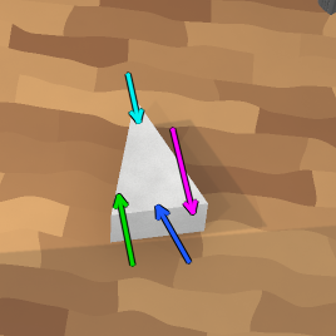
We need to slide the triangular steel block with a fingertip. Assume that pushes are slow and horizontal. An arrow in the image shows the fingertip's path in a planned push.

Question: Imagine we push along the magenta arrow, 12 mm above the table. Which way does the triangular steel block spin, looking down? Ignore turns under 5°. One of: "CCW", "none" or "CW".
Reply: CW
